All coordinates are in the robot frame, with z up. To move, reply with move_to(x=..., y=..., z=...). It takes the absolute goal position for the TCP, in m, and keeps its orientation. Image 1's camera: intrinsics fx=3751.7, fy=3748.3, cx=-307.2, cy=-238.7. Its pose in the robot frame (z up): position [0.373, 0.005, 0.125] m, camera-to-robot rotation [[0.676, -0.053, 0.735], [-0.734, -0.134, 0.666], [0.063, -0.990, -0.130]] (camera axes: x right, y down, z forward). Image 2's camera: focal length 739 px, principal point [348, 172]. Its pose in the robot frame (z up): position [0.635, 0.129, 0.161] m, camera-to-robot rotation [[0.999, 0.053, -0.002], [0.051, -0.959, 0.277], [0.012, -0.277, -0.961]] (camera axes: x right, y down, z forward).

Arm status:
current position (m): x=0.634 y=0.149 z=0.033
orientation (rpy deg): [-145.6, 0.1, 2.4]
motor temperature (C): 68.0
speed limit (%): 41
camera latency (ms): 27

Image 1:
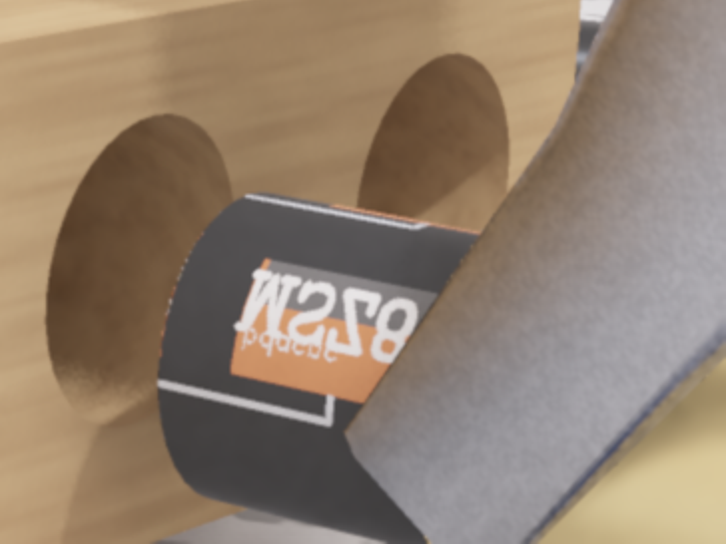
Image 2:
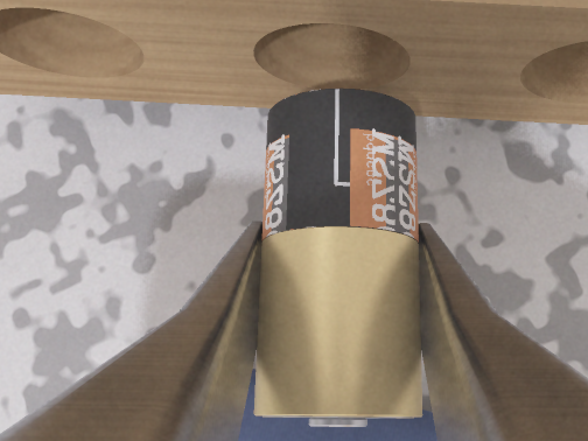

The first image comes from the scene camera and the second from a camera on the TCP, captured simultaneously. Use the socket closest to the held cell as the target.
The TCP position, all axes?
x=0.634 y=0.149 z=0.033
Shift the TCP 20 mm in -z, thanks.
move_to(x=0.634, y=0.149, z=0.013)
